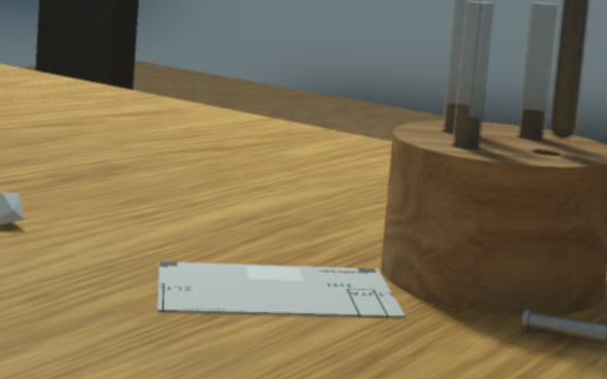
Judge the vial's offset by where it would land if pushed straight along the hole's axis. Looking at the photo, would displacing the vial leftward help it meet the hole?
Yes

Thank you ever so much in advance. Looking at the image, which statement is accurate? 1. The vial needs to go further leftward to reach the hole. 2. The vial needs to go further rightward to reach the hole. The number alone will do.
1

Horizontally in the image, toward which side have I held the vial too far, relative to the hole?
The right.
